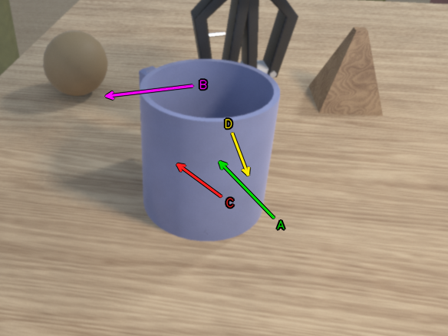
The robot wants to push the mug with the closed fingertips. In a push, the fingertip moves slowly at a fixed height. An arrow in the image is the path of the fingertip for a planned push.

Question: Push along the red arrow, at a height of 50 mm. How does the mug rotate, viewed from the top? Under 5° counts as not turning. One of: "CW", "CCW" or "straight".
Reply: CW
